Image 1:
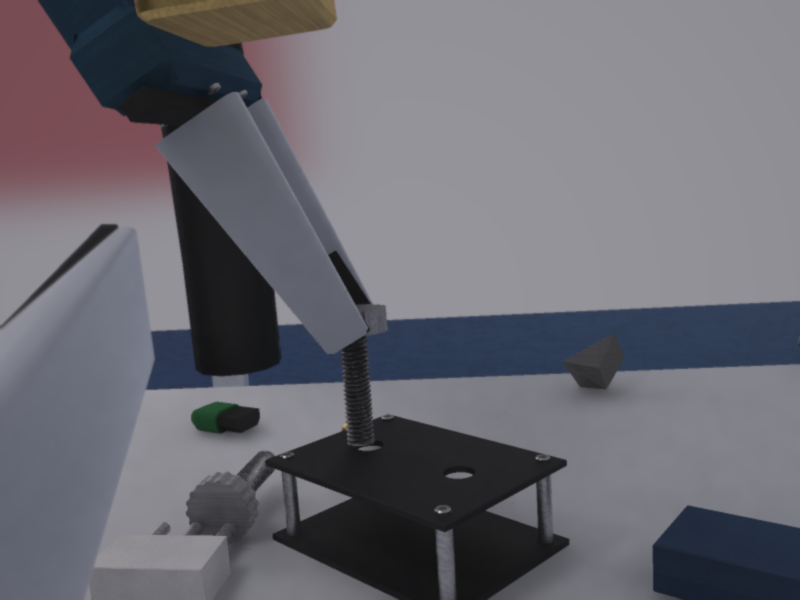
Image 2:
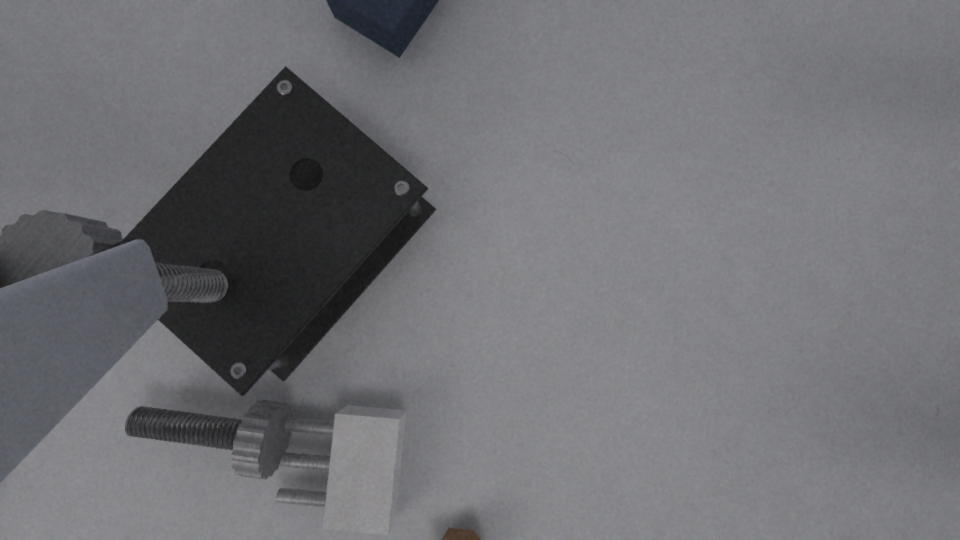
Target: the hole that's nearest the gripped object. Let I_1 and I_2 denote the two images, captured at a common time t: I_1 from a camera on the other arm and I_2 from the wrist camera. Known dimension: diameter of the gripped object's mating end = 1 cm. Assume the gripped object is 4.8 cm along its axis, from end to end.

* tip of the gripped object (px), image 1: (361, 443)
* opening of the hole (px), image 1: (369, 445)
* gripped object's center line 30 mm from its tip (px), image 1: (354, 359)
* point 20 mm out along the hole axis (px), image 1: (365, 390)
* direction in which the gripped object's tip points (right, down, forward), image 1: [0.07, 0.99, 0.10]
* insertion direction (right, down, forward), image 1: [0.06, 0.98, 0.18]
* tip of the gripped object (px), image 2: (213, 286)
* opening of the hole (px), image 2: (212, 277)
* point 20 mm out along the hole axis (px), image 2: (164, 270)
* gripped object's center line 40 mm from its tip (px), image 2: (81, 276)
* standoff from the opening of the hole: 1.4 mm
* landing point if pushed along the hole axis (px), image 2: (216, 286)
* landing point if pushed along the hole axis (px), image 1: (361, 446)
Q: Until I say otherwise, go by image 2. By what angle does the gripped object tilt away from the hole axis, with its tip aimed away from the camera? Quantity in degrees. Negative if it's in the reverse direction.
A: -4
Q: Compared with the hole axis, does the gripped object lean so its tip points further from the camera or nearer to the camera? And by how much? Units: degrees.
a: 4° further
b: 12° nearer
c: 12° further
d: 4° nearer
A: d
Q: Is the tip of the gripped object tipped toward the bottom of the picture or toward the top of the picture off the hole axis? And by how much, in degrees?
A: up, 1°
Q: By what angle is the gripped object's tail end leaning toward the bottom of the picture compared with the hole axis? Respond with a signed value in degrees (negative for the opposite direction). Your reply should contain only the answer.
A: 1
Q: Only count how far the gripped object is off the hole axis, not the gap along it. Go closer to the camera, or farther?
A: Farther.
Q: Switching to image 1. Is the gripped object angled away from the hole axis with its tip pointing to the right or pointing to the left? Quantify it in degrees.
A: 0°
